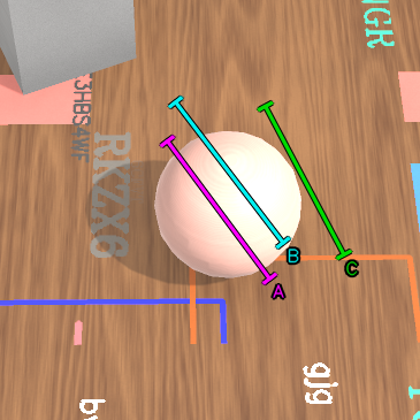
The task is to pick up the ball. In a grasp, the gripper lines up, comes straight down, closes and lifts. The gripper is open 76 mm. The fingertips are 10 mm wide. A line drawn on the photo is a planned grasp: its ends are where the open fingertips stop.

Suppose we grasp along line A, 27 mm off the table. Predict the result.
It's held firmly, and lifts cleanly.
